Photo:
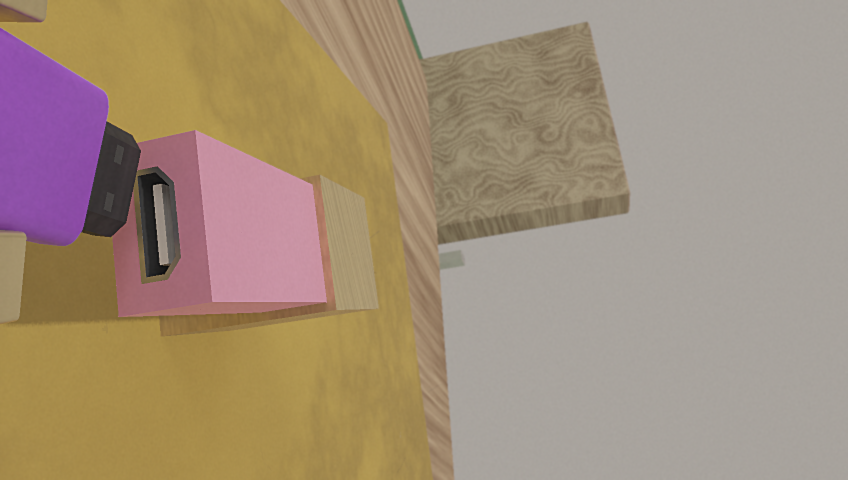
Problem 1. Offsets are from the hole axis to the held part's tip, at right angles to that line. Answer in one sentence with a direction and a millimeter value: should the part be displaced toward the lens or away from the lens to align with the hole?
It should be displaced 4.1 mm toward the lens.
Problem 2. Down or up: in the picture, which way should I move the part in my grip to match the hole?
down
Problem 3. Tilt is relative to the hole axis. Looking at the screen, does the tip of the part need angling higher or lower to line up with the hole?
Higher
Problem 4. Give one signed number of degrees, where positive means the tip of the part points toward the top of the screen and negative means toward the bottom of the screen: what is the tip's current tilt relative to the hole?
-5
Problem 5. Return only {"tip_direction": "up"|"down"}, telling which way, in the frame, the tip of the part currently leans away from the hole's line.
{"tip_direction": "down"}
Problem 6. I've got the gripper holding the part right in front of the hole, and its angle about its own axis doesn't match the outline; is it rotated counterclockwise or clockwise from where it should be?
It's rotated 15° clockwise from where it should be.
